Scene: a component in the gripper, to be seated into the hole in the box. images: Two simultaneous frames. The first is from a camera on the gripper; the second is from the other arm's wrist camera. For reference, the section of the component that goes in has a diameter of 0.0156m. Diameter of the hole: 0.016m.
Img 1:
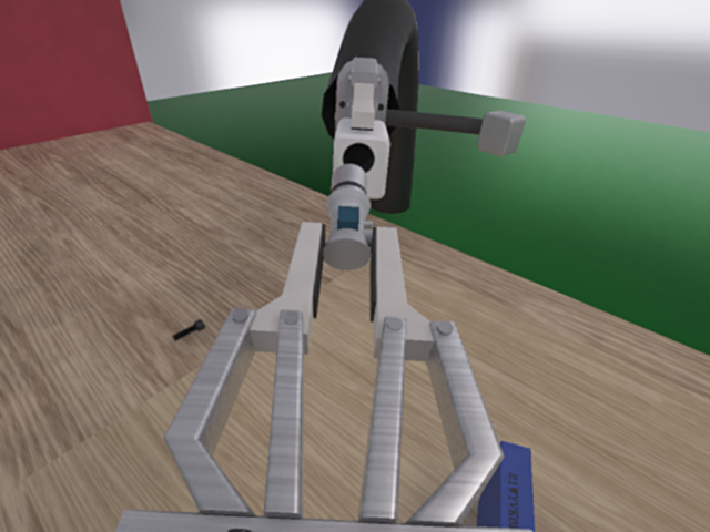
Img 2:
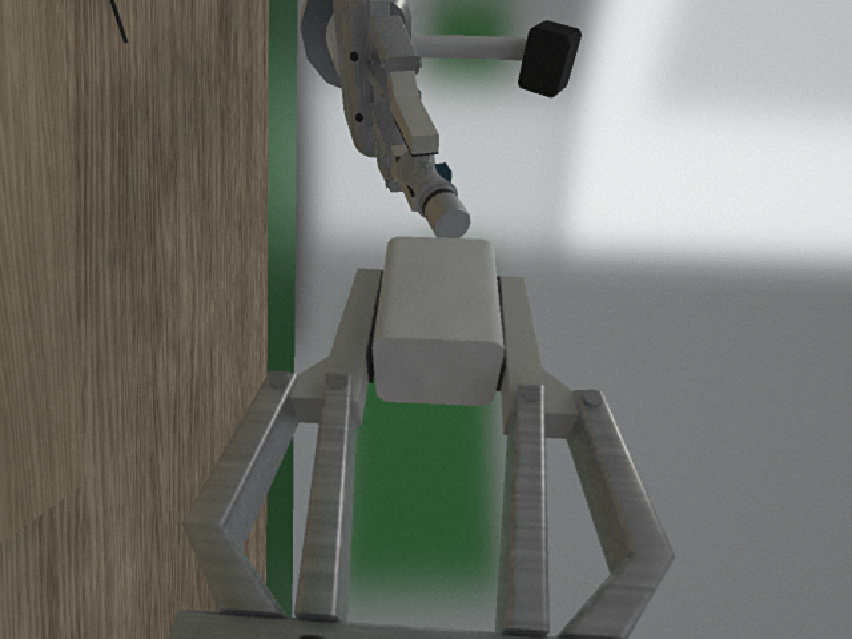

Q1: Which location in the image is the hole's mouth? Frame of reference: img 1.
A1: (358, 159)
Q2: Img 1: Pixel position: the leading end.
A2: (349, 177)
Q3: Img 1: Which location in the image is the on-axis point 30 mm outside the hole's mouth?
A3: (358, 176)
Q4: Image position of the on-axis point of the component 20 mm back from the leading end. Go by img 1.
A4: (348, 207)
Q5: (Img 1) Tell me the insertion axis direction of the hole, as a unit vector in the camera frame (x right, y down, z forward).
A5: [0.01, -0.50, 0.86]
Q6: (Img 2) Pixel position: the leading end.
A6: (453, 226)
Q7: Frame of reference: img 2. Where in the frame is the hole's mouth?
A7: (453, 272)
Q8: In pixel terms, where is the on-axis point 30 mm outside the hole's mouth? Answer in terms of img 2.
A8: (453, 220)
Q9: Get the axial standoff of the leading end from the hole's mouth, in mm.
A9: 32.2
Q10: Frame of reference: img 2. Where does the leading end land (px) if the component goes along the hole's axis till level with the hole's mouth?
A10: (453, 281)
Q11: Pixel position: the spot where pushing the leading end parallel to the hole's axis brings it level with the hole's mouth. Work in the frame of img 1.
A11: (351, 158)
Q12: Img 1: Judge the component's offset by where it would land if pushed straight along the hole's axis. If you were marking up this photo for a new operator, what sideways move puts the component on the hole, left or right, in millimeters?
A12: Right, 4.0 mm
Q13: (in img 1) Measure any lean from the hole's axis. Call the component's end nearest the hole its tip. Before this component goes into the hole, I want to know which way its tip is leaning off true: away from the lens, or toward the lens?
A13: Toward the lens
